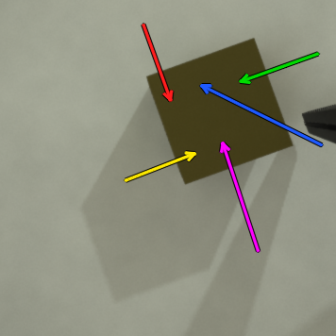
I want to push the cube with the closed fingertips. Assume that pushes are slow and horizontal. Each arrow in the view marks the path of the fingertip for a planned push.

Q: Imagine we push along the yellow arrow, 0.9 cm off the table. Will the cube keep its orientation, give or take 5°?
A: No
